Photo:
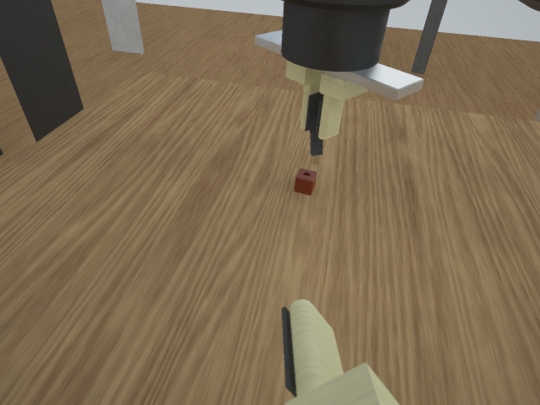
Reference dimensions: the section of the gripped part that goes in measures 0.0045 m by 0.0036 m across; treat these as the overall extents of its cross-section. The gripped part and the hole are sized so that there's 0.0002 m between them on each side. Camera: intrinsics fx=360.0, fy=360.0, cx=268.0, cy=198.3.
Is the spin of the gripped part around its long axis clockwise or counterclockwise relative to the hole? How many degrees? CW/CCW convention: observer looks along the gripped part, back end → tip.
Unclear from this view: somewhere between 1° clockwise and 63° counterclockwise. A closer look or another angle would help.
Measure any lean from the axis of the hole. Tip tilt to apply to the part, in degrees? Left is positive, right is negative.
+6°
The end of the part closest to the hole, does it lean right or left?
It leans right.
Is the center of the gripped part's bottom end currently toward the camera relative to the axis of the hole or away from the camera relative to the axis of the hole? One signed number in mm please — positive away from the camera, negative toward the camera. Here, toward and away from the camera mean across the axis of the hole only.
-1.0
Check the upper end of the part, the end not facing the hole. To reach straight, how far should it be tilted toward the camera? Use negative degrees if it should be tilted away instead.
4°
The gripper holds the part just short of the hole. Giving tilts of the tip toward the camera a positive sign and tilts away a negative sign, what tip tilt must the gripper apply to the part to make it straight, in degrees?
-4°
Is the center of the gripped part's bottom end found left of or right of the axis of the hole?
right
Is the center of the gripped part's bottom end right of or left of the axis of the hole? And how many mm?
5.5 mm right
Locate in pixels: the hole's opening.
(306, 174)
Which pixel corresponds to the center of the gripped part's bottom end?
(316, 163)
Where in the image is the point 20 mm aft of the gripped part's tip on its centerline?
(316, 137)
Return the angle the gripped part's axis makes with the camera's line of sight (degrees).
61
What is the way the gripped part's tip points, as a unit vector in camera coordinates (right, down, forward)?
[0.05, 0.82, 0.56]
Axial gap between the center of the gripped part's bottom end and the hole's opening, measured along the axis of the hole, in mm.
10.4 mm
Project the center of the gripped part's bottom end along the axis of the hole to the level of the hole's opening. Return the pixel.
(314, 176)
